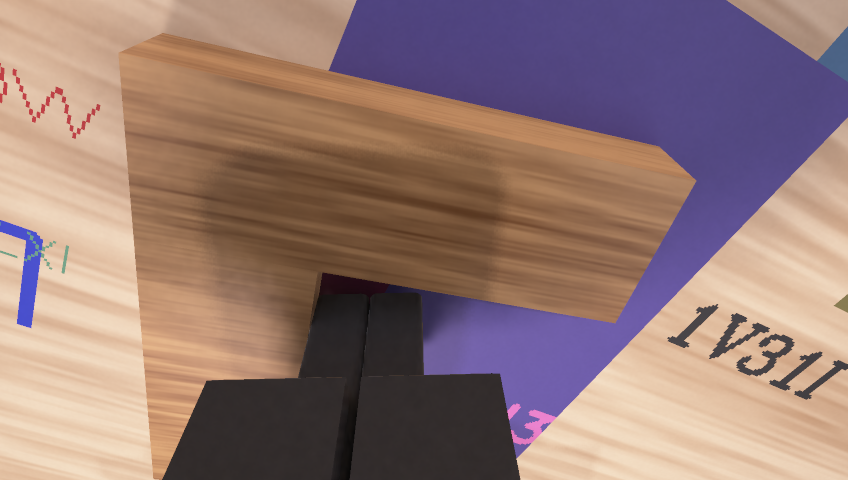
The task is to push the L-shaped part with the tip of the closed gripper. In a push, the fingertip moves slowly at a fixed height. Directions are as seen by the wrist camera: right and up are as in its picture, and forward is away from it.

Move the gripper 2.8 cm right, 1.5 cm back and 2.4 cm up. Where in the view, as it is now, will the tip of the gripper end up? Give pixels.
(521, 211)

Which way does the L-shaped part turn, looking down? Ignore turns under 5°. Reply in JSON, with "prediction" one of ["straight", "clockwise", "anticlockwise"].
{"prediction": "anticlockwise"}
